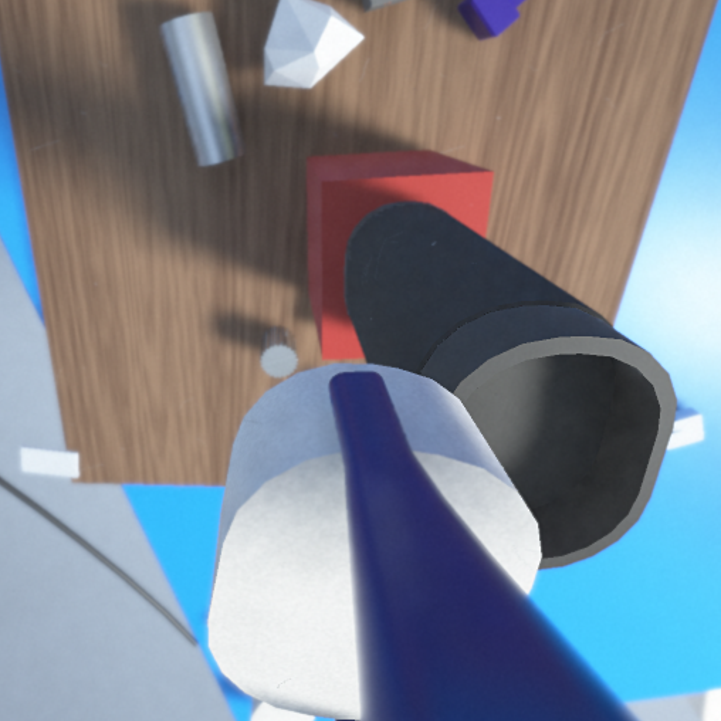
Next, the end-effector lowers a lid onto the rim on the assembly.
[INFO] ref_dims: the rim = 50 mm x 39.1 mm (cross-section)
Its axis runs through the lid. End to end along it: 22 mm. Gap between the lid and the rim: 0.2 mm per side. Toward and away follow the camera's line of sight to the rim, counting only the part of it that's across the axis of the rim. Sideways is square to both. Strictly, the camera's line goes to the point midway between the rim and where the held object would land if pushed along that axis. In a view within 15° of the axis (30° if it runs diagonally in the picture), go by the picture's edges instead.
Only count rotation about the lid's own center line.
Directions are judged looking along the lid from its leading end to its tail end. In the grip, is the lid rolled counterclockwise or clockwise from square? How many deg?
Counterclockwise, 13°
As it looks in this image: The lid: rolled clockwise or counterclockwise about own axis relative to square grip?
Clockwise
